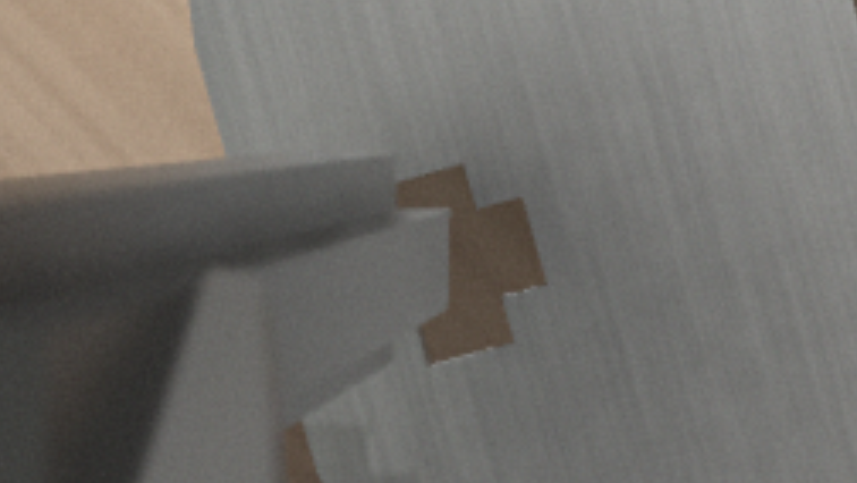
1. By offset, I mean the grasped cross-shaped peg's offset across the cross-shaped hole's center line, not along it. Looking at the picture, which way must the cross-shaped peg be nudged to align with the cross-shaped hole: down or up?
Down
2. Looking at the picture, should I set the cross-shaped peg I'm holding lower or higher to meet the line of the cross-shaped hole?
lower
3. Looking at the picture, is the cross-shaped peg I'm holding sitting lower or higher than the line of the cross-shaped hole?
higher
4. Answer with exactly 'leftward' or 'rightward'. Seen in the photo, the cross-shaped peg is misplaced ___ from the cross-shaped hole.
leftward
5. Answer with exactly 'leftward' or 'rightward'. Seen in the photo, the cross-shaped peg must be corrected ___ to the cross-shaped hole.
rightward
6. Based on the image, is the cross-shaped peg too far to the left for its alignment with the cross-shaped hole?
Yes
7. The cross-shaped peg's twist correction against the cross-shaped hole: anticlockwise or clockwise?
The twist correction is anticlockwise.
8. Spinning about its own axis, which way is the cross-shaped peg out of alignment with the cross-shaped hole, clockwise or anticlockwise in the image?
It's out clockwise.
